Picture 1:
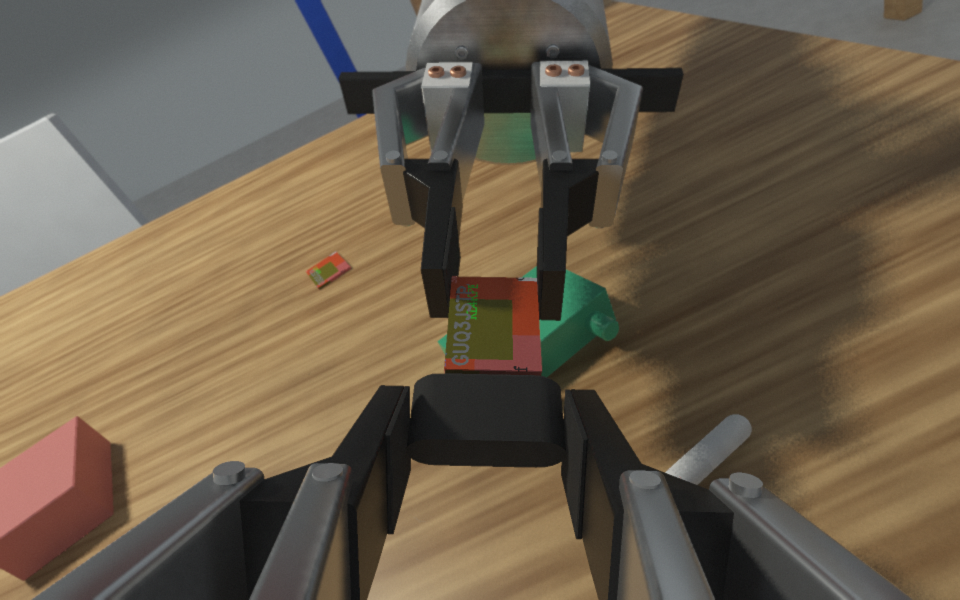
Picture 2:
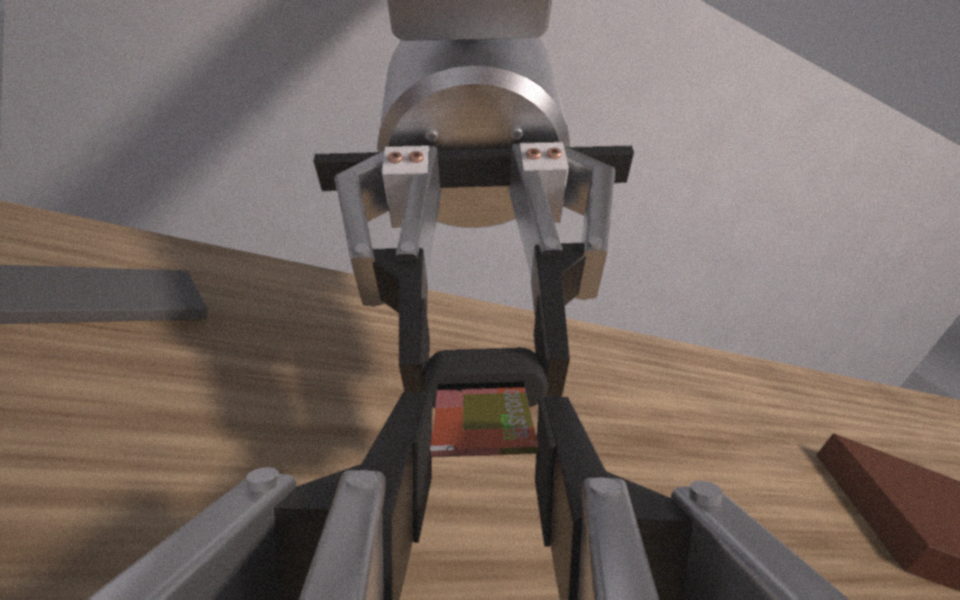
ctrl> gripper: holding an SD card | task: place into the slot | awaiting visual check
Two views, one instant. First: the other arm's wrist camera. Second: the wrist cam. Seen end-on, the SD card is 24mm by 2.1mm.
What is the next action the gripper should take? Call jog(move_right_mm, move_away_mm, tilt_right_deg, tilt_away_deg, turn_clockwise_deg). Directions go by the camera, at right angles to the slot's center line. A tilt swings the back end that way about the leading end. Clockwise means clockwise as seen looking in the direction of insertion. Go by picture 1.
jog(0.1, 0.0, 0, 0, 0)
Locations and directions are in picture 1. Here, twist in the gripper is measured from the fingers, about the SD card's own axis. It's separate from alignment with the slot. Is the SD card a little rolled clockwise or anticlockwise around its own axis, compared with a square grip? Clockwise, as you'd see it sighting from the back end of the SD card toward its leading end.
Anticlockwise
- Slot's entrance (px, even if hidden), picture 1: x=493, y=383
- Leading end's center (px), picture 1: x=492, y=372
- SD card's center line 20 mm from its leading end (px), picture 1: x=493, y=311
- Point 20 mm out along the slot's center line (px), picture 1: x=493, y=320
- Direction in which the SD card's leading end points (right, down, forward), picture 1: [-0.03, 0.75, -0.67]
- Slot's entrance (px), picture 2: x=480, y=387
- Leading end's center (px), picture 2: x=481, y=392
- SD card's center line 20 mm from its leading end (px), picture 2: x=483, y=426
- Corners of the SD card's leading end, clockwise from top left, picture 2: x=437, y=390, x=524, y=387, x=524, y=394, x=437, y=397
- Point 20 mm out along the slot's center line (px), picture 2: x=482, y=420
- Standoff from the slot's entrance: 3.2 mm
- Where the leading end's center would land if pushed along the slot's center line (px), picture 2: x=480, y=387
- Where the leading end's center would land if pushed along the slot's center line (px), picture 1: x=492, y=383
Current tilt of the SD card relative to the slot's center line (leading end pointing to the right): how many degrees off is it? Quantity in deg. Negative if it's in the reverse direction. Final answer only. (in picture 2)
0
